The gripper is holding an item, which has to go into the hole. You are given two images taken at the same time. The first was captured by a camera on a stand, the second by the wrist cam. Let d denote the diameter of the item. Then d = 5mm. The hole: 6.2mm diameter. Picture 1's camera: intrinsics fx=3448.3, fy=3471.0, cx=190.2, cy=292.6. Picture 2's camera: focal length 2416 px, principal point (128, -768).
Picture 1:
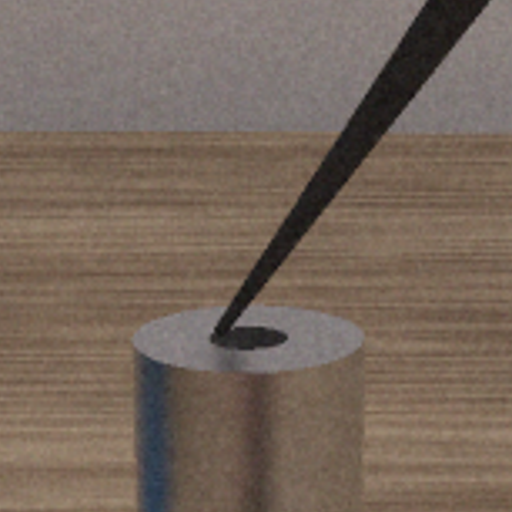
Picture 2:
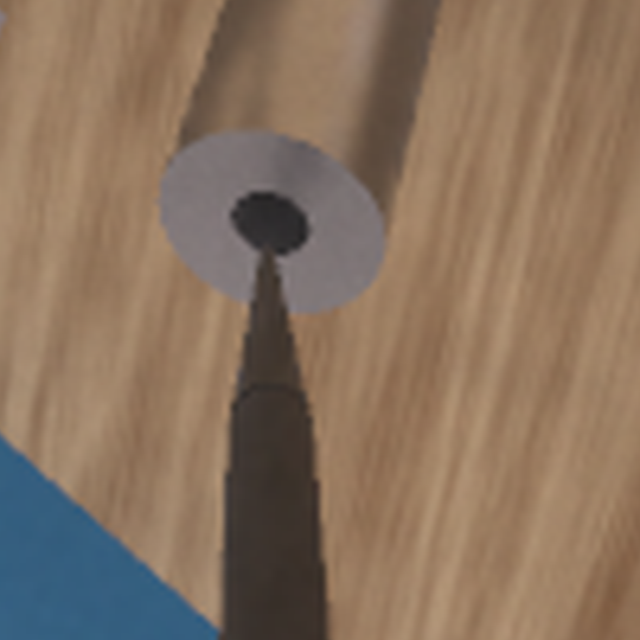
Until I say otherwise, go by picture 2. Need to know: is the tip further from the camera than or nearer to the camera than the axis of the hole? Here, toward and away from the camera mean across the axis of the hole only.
Further
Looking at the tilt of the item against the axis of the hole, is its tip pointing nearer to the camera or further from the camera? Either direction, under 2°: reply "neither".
Further
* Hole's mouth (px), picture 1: (248, 338)
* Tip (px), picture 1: (218, 332)
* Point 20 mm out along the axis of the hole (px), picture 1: (245, 84)
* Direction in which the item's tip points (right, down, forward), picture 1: [-0.54, 0.76, 0.36]
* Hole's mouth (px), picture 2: (270, 223)
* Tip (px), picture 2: (267, 249)
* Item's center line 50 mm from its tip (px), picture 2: (271, 449)
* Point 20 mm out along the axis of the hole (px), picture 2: (210, 433)
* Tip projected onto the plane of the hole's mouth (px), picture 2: (268, 245)
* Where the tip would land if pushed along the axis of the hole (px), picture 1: (218, 338)
